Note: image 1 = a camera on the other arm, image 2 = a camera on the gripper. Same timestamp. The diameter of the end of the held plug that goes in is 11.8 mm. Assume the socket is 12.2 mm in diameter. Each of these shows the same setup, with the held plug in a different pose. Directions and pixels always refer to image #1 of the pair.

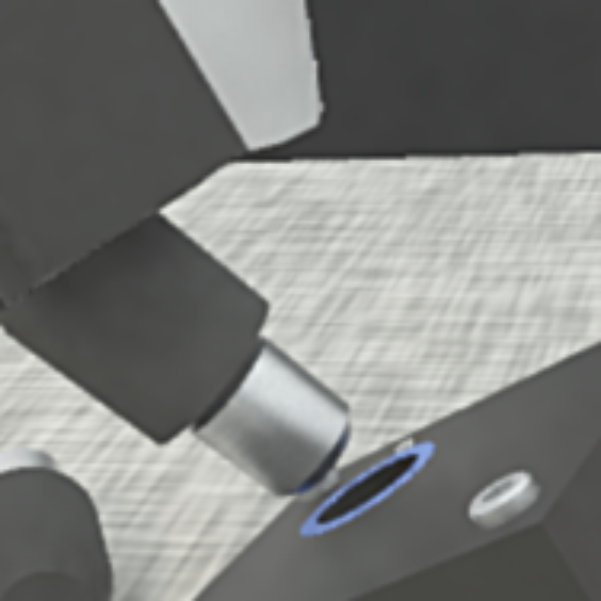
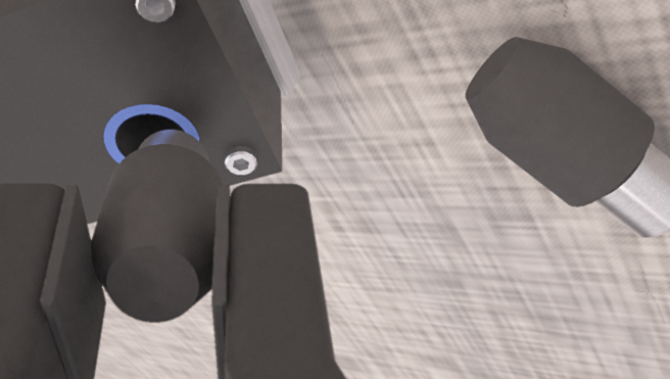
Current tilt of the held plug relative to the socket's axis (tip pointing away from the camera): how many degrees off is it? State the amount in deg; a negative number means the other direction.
8
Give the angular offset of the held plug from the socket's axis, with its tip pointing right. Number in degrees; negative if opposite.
17
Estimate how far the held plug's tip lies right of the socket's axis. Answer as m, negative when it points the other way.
-0.0019
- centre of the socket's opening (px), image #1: (367, 489)

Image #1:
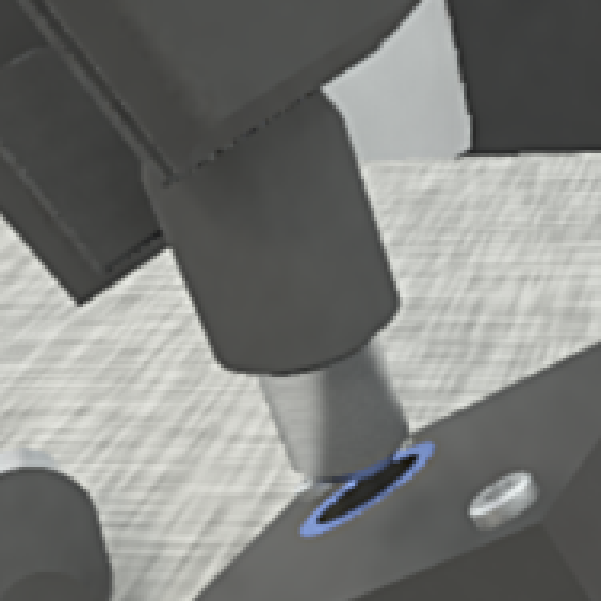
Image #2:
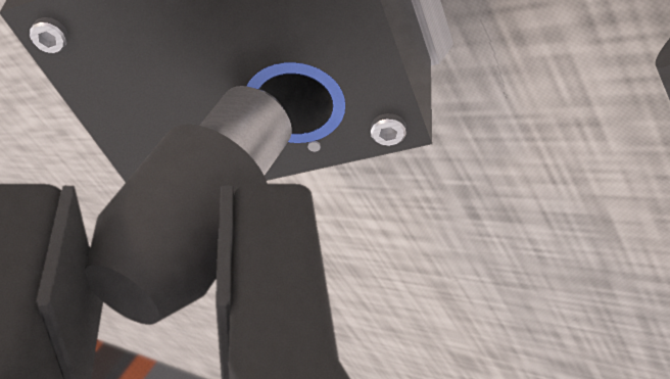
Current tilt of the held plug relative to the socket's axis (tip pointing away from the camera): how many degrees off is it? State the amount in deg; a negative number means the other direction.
18
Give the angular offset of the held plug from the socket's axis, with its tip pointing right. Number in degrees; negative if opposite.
-13
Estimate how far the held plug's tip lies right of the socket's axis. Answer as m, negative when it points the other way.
0.0006
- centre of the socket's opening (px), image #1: (367, 489)

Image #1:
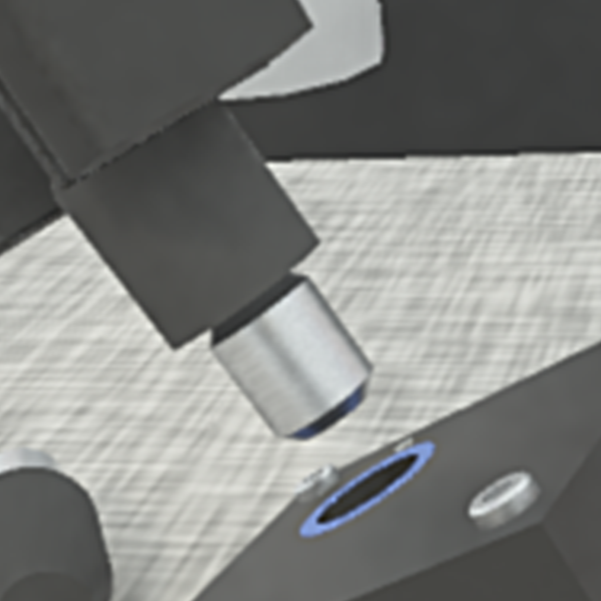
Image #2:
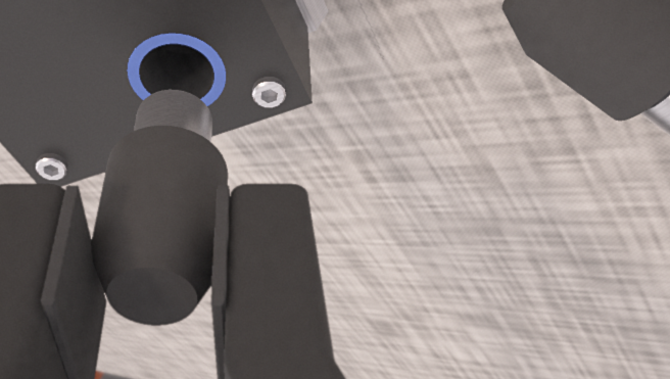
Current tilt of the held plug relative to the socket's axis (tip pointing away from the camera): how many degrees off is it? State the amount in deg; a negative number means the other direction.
1
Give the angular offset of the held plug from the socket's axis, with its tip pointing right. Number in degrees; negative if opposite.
2
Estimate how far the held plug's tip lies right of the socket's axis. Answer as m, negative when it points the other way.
0.0015
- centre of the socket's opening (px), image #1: (367, 489)

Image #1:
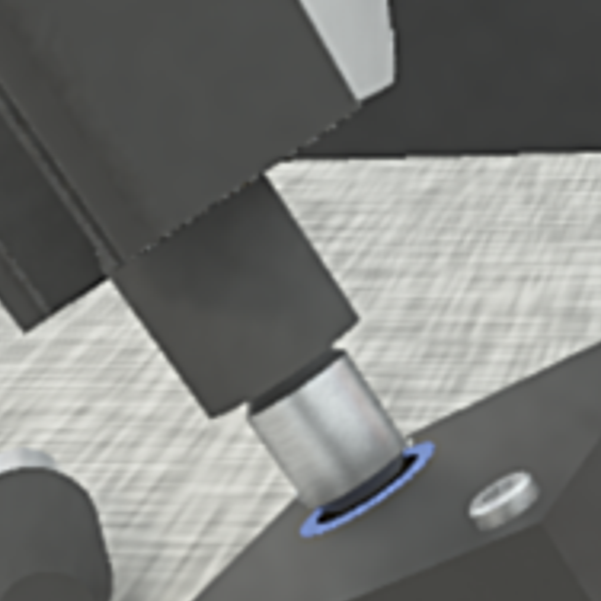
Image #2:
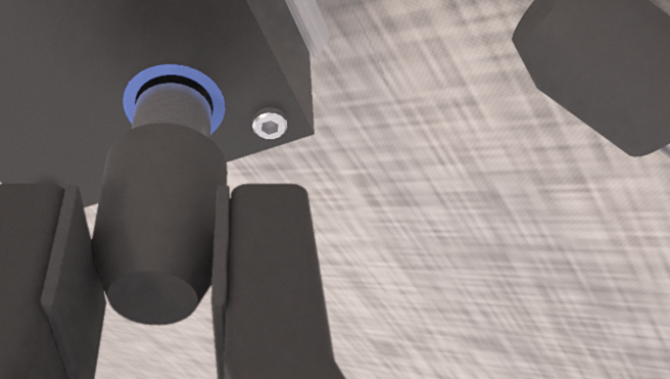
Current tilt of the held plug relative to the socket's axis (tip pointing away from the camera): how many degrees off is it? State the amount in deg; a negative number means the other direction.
0
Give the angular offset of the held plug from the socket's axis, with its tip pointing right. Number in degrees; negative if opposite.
0
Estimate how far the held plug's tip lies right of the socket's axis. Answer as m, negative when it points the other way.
0.0000
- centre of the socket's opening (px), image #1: (367, 489)

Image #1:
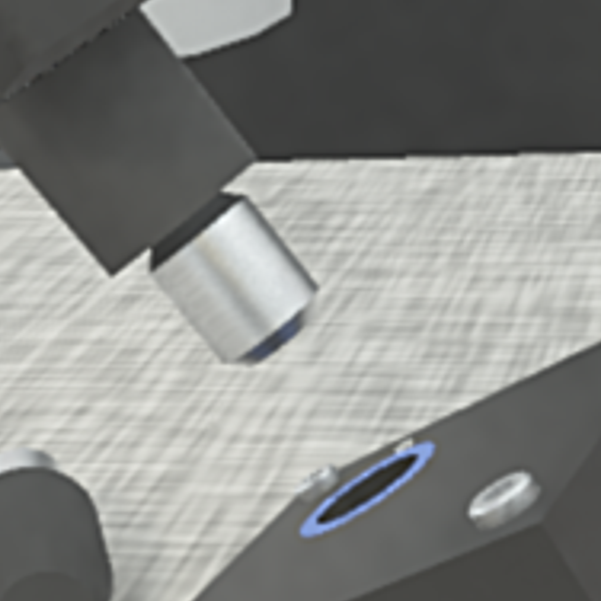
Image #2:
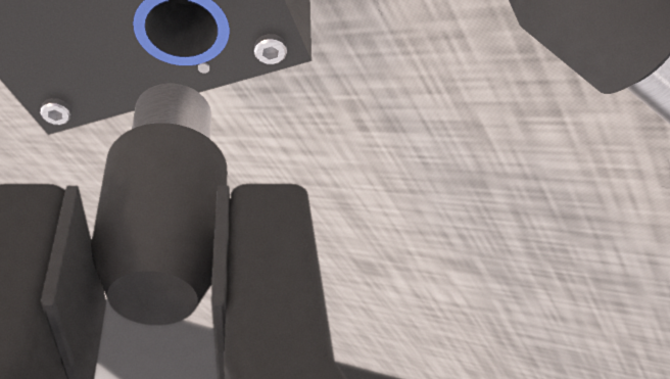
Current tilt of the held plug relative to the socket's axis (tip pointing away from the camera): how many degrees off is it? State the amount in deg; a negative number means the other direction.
2
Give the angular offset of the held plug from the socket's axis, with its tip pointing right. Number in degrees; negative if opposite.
5
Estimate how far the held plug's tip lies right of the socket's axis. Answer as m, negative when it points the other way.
0.0014
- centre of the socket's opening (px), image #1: (367, 489)

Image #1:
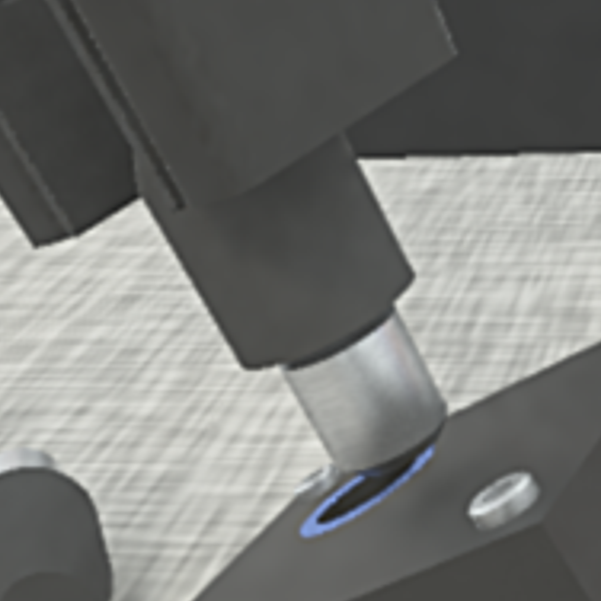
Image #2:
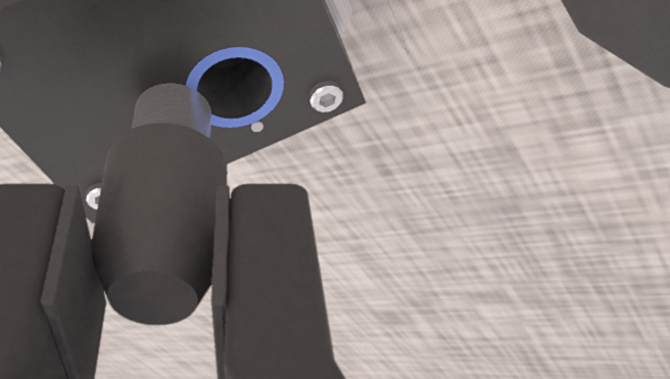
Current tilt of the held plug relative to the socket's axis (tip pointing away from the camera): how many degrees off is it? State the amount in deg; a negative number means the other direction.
8
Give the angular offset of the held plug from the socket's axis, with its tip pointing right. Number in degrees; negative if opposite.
-5
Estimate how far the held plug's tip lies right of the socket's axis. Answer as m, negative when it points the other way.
0.0046
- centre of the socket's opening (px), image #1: (367, 489)
